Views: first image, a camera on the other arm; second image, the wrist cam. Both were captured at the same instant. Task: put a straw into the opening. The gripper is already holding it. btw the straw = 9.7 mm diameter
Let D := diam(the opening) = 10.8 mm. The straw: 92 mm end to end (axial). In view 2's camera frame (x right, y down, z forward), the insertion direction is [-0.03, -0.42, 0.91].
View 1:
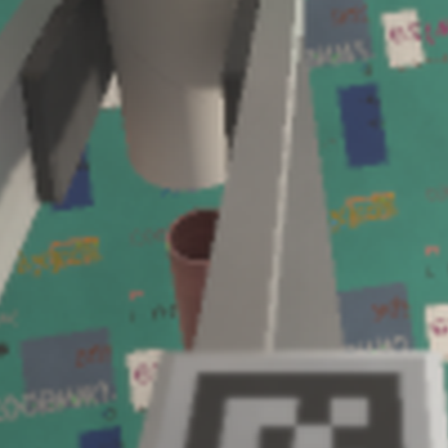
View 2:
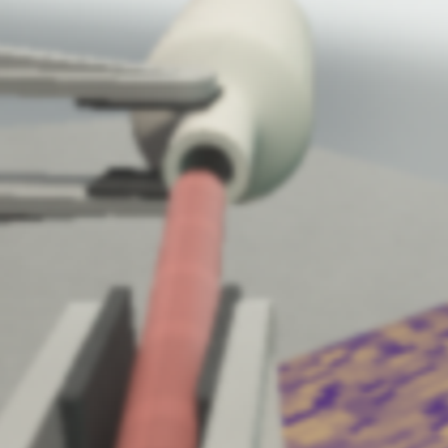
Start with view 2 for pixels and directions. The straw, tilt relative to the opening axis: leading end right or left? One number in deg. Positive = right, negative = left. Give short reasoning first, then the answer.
Leading end at (198, 198)
50 mm back along its center line: (182, 316)
If it were straight, that would be at (162, 315)
The difference has a component of 19.0 px right
At about 7.51 px/mm, that's 19.0 / 7.51 = 2.5 mm
Its tail end leans asin(2.5 / 50) = 3° that way, so its leading end points left
So: -3
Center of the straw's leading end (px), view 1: (202, 235)
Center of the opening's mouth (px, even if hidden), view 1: (193, 144)
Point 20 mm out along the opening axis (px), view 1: (205, 254)
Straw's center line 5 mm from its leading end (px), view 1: (205, 259)
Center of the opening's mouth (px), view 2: (206, 170)
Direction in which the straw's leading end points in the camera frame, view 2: [-0.08, -0.42, 0.90]
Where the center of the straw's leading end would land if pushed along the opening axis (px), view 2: (206, 171)
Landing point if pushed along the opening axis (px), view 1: (192, 144)
